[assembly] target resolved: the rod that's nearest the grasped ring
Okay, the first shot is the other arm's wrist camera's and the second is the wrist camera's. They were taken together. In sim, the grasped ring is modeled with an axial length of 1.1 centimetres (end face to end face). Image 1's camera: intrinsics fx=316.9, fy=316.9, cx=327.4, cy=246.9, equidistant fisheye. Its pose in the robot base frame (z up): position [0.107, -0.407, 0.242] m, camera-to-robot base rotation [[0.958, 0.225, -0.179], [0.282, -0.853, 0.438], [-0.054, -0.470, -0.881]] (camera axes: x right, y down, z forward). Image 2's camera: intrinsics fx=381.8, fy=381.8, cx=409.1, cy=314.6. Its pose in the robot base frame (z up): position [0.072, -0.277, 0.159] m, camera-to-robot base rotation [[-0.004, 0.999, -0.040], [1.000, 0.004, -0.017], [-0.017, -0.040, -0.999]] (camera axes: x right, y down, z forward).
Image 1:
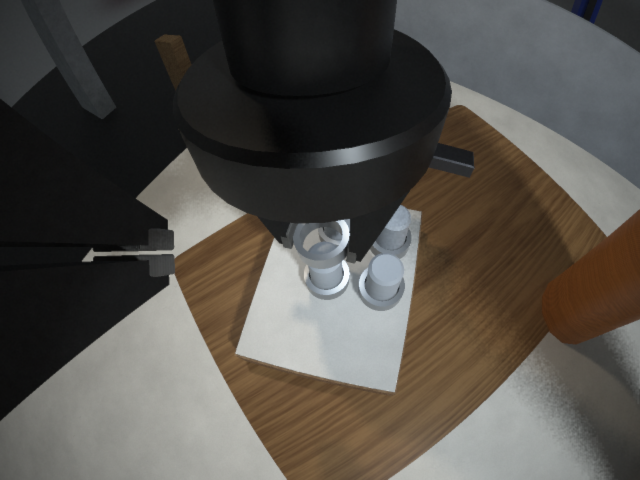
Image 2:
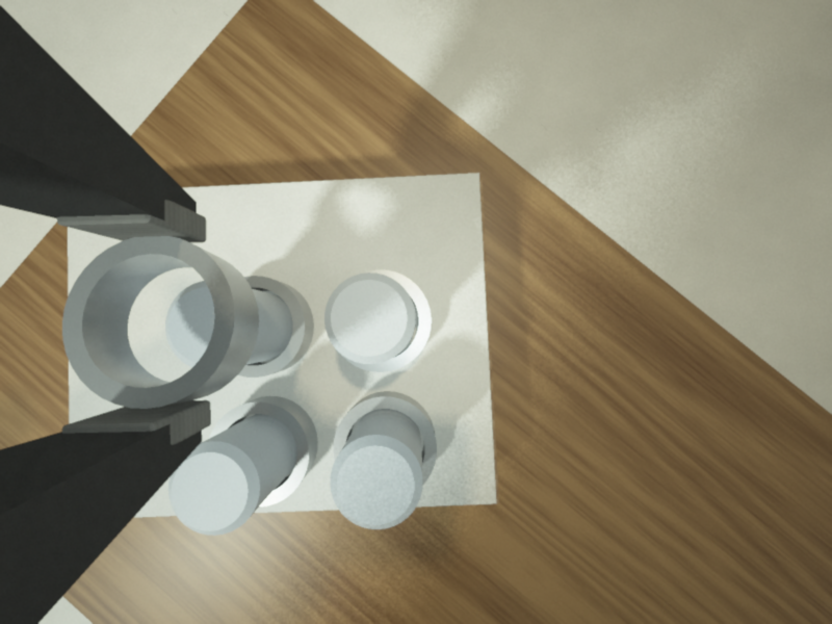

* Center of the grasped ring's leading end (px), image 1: [323, 244]
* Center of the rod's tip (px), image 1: [323, 255]
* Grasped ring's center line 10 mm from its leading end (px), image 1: [321, 235]
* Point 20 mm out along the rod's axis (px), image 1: [321, 239]
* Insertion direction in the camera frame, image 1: [0.05, 0.47, 0.88]
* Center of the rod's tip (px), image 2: [205, 325]
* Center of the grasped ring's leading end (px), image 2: [184, 324]
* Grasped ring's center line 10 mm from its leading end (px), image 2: [151, 320]
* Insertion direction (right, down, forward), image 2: [0.02, 0.04, 1.00]
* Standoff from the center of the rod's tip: 11.1 mm
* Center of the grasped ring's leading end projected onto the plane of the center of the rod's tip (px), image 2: [213, 325]
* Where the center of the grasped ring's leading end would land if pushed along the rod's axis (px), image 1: [324, 253]

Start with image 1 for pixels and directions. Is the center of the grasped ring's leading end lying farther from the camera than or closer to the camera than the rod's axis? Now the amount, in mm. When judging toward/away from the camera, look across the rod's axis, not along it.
Farther, 1.6 mm

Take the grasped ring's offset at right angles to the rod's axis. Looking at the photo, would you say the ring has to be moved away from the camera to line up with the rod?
No

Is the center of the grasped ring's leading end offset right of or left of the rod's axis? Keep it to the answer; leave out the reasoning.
Right

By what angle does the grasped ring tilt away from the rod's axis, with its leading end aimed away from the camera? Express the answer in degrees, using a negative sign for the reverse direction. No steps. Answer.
-1

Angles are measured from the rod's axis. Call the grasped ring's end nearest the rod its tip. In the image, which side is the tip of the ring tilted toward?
Right

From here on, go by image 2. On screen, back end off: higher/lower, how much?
Higher, 4°

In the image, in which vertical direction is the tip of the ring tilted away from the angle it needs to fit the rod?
Down
